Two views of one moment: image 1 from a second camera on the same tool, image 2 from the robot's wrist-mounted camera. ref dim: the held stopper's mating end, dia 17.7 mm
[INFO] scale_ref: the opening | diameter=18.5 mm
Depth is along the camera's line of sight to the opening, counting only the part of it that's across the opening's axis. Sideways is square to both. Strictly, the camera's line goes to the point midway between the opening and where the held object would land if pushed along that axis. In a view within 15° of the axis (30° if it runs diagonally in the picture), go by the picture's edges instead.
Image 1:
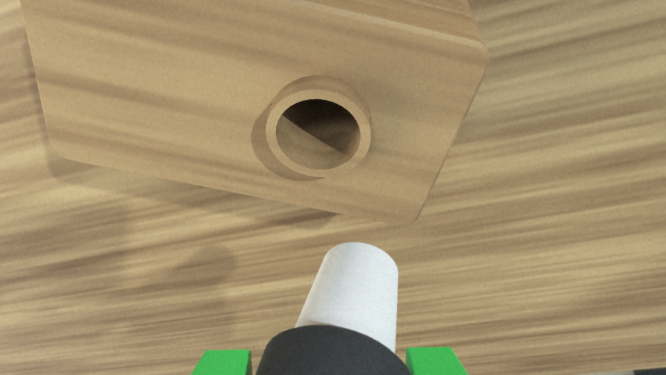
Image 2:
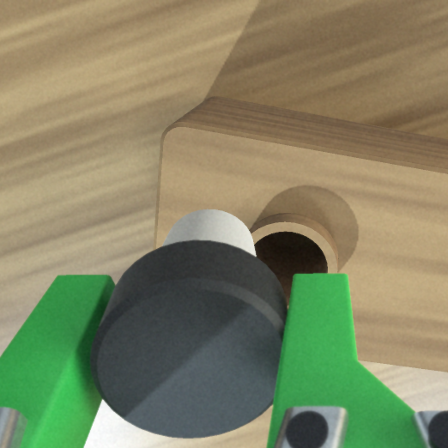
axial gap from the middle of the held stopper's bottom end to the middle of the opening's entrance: 23.6 mm
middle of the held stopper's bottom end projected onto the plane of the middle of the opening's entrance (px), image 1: (362, 192)
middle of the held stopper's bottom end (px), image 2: (210, 248)
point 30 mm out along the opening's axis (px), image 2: (270, 340)
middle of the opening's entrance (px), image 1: (318, 136)
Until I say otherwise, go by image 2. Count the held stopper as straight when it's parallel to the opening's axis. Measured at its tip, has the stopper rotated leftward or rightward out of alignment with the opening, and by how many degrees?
Leftward, 9.1°
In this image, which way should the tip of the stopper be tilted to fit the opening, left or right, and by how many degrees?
Right, 9.1 degrees
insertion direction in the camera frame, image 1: [0.06, -0.65, 0.76]
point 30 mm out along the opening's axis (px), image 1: (303, 237)
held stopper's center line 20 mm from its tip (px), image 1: (340, 357)
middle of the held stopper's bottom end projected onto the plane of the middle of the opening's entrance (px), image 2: (234, 205)
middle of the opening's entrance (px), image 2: (286, 269)
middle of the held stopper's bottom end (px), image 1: (360, 270)
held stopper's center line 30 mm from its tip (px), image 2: (197, 344)
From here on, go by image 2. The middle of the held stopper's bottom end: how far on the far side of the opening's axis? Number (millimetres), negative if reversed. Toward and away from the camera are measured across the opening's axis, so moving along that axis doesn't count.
-10.3
